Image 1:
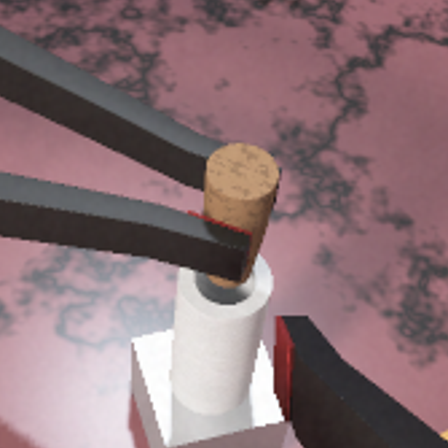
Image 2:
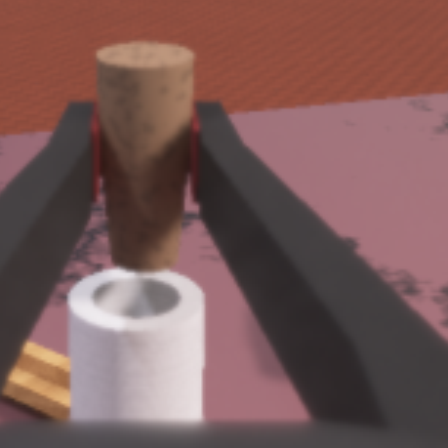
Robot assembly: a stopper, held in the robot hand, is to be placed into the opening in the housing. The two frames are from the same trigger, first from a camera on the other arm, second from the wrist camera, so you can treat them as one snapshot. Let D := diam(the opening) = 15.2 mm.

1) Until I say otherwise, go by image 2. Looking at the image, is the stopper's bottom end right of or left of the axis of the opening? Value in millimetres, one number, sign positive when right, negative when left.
1.4
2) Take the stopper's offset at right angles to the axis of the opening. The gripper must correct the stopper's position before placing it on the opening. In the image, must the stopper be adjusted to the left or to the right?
To the left
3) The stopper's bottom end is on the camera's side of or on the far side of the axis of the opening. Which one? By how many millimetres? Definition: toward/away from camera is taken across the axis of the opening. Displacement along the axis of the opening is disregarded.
0.6 mm to the far side
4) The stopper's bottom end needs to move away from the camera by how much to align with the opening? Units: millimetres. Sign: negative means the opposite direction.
-0.6
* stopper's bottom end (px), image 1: [228, 267]
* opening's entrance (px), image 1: [225, 279]
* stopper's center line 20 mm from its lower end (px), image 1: [235, 215]
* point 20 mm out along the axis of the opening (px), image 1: [232, 229]
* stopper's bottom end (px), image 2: [144, 259]
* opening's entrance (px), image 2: [136, 297]
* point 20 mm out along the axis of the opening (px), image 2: [136, 187]
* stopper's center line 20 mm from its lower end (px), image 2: [144, 147]
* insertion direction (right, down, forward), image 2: [0.00, 0.95, 0.31]
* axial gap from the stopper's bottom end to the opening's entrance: 6.8 mm
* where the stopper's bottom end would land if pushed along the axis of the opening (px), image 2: [144, 295]
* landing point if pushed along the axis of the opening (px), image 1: [225, 284]
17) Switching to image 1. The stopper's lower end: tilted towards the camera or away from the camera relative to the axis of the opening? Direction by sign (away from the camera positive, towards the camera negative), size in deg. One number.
0.0
